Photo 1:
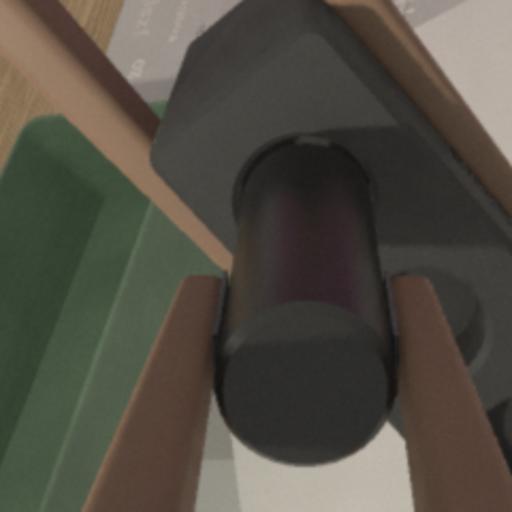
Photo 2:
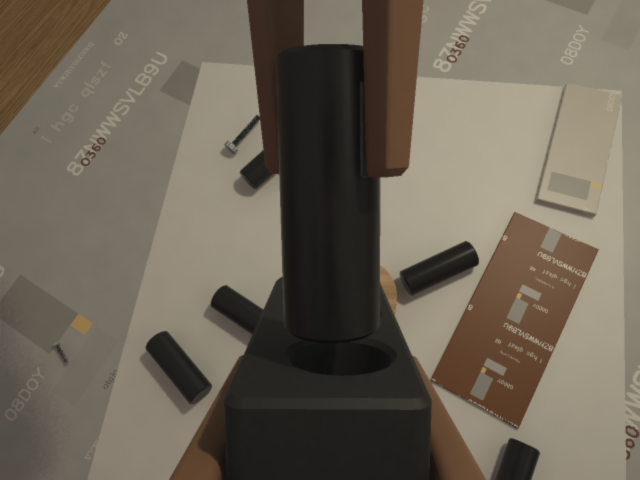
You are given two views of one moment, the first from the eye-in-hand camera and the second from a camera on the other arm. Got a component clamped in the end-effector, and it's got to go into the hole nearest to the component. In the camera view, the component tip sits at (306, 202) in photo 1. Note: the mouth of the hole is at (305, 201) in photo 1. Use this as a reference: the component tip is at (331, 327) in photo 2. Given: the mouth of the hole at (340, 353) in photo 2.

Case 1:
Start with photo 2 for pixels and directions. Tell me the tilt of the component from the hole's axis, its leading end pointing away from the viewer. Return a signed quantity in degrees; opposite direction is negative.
1.9
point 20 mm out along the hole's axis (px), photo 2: (340, 259)

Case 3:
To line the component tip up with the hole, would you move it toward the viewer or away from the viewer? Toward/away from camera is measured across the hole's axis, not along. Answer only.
away

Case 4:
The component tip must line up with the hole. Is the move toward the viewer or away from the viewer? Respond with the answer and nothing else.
away

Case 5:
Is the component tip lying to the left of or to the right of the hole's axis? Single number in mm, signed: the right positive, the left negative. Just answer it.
-1.8

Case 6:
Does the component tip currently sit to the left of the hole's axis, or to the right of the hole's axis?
left
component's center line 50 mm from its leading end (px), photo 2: (328, 72)
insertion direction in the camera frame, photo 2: [0.00, 0.99, 0.14]
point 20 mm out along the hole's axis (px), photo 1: (306, 259)
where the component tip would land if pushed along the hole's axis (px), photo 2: (331, 356)

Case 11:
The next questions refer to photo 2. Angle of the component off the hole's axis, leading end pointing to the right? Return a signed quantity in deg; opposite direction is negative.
0.9

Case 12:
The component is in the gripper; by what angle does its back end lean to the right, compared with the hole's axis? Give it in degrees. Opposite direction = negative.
-0.9
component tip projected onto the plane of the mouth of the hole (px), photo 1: (306, 186)
